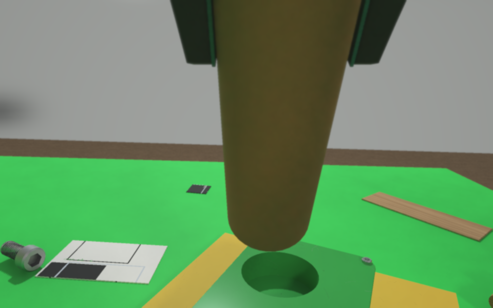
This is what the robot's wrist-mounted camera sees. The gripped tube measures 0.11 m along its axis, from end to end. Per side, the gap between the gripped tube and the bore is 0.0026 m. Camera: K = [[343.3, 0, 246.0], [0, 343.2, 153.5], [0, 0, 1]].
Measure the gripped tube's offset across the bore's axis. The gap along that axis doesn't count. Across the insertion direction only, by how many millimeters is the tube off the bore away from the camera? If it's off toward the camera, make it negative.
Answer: -22 mm
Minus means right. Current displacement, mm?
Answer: 8 mm
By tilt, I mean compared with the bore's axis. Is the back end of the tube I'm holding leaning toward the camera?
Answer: Yes.
